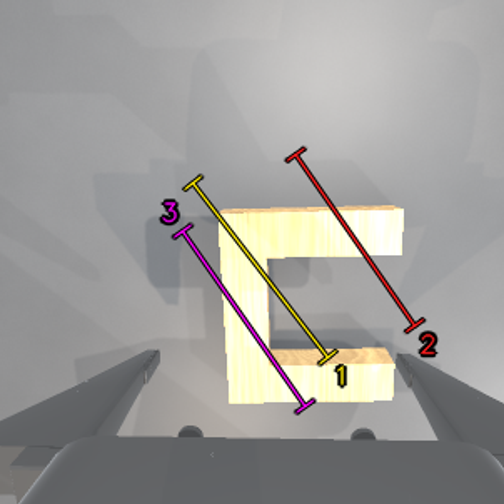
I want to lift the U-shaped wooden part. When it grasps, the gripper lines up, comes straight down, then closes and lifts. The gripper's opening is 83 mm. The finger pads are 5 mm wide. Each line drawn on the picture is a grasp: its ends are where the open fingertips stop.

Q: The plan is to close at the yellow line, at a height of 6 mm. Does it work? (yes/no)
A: no
